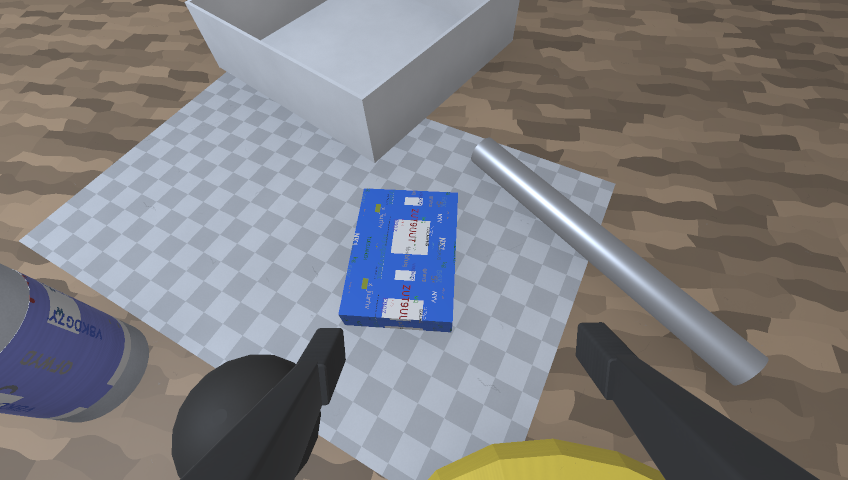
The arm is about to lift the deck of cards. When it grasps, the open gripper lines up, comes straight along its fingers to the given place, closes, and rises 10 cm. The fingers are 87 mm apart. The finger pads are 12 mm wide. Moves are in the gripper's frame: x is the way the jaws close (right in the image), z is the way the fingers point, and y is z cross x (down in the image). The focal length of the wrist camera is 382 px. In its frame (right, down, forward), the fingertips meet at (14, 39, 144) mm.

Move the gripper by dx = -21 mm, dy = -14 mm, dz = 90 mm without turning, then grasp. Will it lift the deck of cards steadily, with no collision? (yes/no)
yes

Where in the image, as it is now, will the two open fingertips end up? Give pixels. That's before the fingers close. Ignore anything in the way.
(339, 248) and (484, 245)

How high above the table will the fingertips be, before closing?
15 mm

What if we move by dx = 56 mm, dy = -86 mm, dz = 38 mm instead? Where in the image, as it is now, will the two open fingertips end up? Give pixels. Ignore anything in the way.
(480, 109) and (691, 102)

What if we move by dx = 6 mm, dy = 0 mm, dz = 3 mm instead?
(362, 340) and (589, 335)
